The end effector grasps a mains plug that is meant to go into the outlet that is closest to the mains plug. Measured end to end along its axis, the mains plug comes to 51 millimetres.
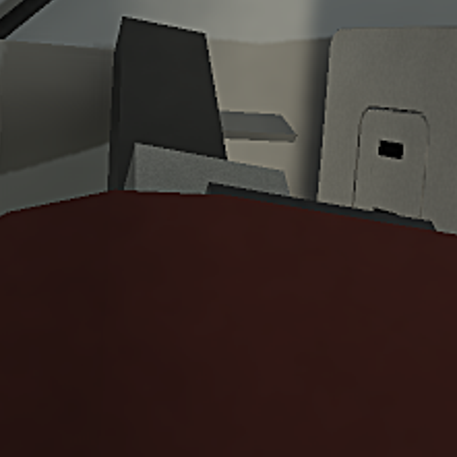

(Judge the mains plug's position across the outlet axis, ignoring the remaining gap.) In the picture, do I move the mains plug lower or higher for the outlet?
Move it lower in the picture.

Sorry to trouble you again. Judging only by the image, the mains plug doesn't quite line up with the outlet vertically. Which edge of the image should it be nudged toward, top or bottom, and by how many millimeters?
Bottom, 3.6 mm

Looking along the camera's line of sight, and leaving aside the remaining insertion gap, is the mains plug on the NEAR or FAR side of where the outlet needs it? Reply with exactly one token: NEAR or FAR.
NEAR

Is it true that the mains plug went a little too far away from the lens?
No

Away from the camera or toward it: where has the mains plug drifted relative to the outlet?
Toward it

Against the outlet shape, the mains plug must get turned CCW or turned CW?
CCW

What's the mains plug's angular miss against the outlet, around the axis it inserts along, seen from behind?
26 degrees clockwise
